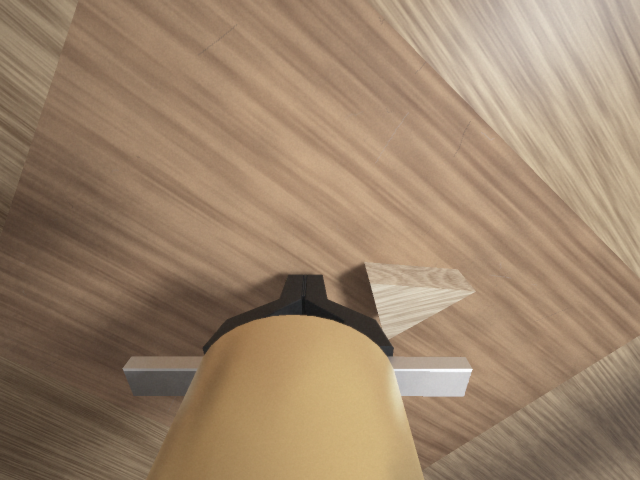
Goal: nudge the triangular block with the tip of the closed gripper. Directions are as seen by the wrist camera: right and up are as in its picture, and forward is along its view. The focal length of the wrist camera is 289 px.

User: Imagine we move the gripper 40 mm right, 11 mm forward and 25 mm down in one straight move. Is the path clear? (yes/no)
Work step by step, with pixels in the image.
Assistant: Path of the gripper's tip: (305, 287) to (379, 329)
Height above the table: 6 mm to 6 mm
After 32 mm, a finger hits the triangular block at (380, 321).
Answer: no
